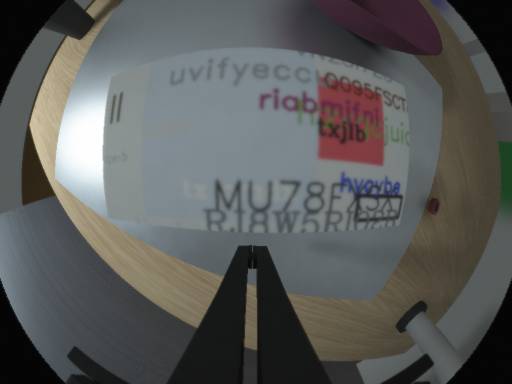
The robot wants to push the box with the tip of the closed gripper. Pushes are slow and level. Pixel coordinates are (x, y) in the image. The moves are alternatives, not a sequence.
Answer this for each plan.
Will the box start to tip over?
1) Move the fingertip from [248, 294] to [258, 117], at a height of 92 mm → Yes.
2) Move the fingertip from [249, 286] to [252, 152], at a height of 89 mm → Yes.
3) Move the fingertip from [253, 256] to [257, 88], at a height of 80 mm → Yes.
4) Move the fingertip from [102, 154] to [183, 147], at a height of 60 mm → No.
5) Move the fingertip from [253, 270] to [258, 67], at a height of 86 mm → Yes.
